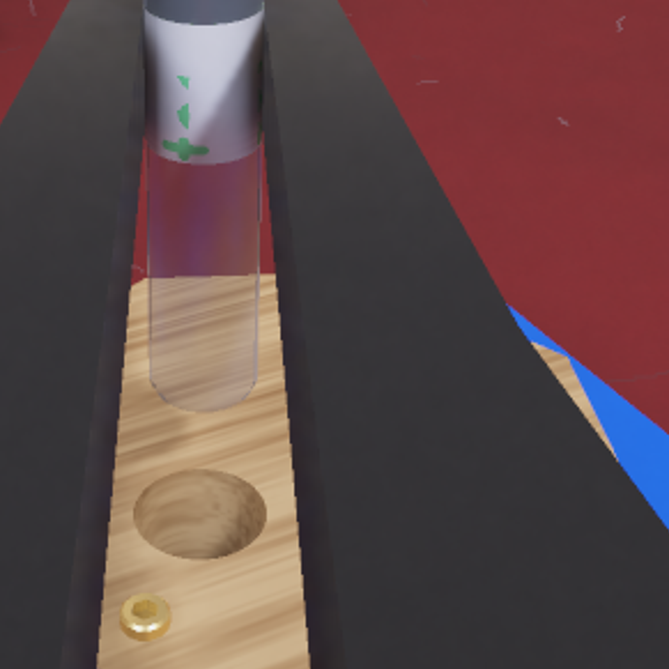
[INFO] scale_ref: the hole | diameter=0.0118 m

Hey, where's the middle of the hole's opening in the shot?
(200, 512)

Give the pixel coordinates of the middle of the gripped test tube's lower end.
(203, 382)

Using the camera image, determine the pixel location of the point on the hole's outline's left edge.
(133, 512)

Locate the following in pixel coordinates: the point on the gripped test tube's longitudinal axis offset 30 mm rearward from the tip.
(203, 67)

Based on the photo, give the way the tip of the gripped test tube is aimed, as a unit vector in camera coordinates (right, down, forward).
[0.00, 0.94, 0.33]

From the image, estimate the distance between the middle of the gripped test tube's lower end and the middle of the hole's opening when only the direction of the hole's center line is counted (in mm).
11 mm

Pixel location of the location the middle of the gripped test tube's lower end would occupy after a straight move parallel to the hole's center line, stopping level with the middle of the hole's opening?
(203, 488)

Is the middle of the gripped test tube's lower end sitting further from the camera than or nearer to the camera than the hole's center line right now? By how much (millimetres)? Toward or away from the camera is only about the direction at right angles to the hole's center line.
Further, 3 mm
